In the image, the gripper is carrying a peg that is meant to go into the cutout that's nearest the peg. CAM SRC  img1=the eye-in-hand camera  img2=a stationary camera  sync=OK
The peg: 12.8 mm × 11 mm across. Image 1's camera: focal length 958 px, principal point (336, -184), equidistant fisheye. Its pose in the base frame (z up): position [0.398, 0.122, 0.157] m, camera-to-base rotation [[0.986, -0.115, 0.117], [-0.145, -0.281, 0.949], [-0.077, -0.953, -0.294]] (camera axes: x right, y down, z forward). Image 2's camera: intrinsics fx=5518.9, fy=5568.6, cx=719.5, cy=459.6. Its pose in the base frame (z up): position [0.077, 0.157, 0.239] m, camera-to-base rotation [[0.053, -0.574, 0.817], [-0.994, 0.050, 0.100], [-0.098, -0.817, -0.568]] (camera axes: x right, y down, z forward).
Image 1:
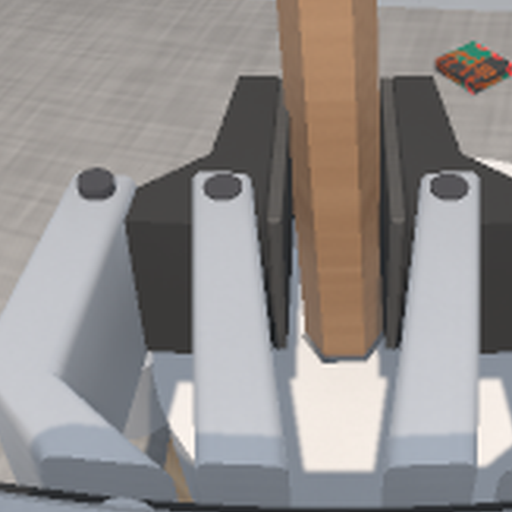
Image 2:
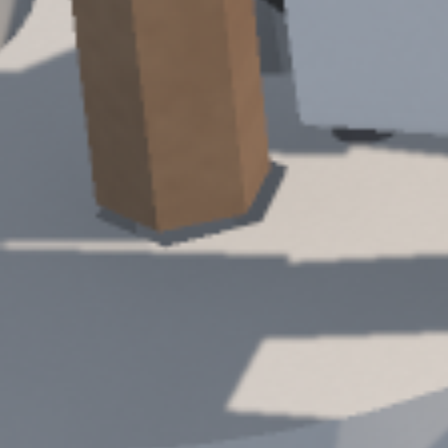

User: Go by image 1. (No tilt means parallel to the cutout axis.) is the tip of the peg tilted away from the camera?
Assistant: yes

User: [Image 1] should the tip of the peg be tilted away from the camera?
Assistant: no

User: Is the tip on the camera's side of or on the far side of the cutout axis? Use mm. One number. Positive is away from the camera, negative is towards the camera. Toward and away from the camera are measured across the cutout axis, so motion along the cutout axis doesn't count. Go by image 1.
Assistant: 0.6
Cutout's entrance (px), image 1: (344, 334)
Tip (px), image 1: (344, 330)
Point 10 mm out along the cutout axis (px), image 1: (340, 293)
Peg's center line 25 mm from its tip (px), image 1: (338, 224)
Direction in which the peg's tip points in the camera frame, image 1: [0.04, 0.94, 0.34]
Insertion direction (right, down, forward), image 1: [0.08, 0.95, 0.29]
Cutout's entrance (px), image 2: (192, 192)
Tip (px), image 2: (183, 185)
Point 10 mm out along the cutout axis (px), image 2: (170, 70)
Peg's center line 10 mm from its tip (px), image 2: (169, 61)
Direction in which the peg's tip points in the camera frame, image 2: [0.04, 0.84, 0.55]
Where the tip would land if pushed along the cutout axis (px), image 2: (184, 192)
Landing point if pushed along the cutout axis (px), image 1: (344, 332)
